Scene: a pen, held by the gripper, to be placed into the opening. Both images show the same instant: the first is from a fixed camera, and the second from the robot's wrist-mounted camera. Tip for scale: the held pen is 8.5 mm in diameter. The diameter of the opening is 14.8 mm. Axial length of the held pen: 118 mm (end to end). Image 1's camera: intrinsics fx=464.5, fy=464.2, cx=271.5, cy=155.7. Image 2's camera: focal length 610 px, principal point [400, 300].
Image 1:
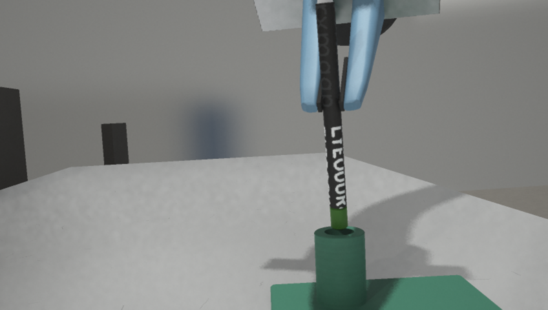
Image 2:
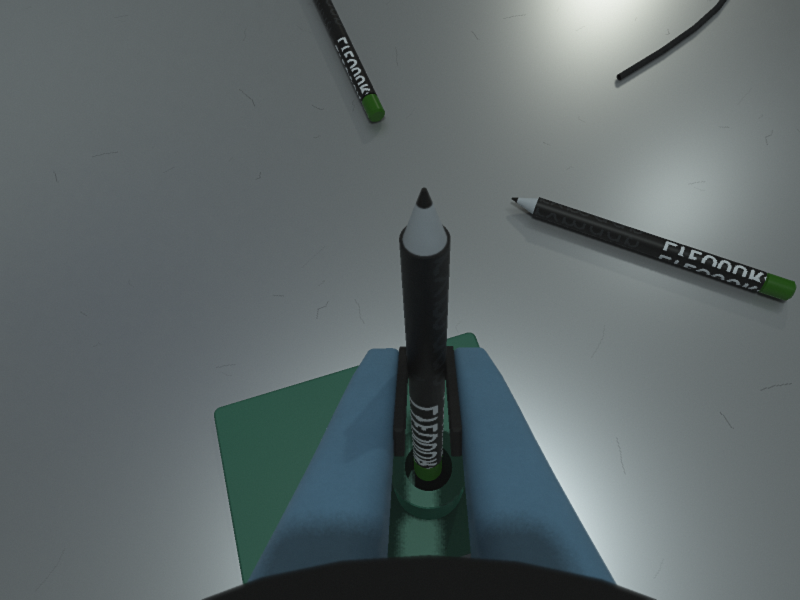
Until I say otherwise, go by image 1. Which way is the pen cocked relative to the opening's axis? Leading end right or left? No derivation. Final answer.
right
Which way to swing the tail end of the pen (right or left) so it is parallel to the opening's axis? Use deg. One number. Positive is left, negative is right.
-2
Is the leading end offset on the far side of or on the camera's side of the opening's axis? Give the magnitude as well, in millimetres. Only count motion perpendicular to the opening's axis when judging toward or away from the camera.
far side, 0.9 mm
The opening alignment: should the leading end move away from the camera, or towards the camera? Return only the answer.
towards
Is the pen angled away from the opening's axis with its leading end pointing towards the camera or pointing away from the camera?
away
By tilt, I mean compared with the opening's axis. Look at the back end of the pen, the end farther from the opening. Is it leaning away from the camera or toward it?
Toward it
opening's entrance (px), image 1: [339, 231]
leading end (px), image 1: [339, 227]
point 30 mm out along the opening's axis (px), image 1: [337, 171]
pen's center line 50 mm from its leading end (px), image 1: [333, 129]
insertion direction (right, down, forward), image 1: [0.05, 1.00, 0.09]
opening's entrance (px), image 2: [428, 466]
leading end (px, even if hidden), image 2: [428, 468]
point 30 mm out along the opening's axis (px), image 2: [428, 446]
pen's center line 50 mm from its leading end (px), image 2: [426, 395]
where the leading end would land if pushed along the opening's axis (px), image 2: [428, 469]
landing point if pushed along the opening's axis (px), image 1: [339, 231]
